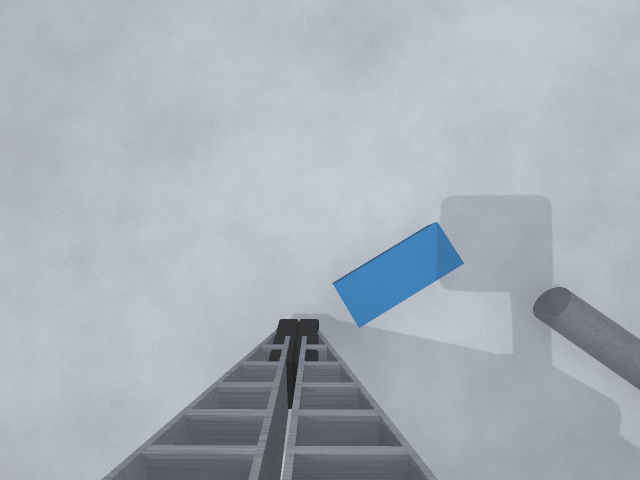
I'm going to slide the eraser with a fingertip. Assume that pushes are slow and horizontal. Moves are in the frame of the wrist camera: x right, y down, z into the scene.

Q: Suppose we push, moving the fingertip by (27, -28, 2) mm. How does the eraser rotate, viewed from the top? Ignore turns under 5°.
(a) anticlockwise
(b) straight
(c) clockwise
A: c
